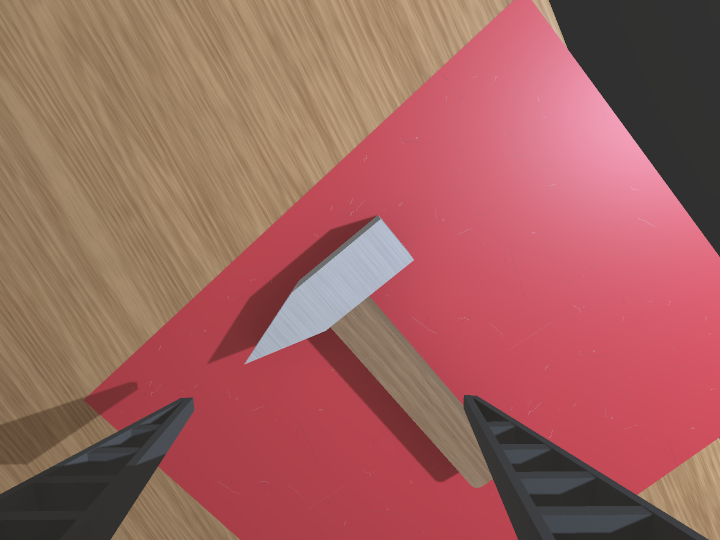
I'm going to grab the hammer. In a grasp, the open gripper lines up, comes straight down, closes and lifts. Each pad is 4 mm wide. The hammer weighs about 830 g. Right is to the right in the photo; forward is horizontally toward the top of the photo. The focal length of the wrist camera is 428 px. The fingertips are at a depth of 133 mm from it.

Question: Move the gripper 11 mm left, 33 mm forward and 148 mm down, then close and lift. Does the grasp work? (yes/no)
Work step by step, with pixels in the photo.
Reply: Open fingertips: [261, 237] and [393, 236]
Their height above the table: 14 mm
Way in: a finger hits the hammer at [399, 243].
Answer: no
